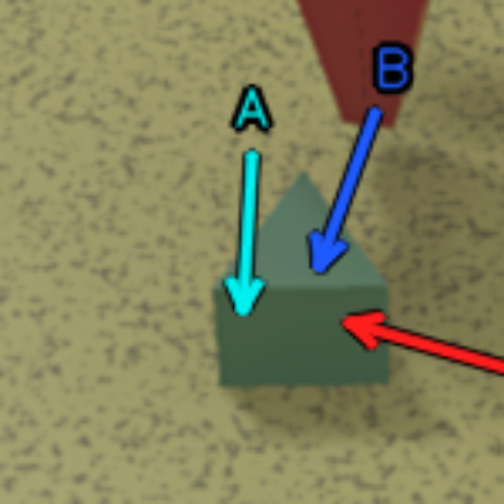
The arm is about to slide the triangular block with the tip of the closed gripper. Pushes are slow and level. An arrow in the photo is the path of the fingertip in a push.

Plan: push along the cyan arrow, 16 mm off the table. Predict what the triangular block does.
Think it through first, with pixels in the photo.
The push goes from (252, 155) to (243, 309).
In the photo, it goes mostly down.
The center of mass is at (303, 296). Projected to the push's height, it's at (303, 286).
The push's line passes left of the center of mass.
Pushing down, left of the center of mass, turns it counterclockwise.
Answer: It slides, and turns counterclockwise by about 10° (seen from above).
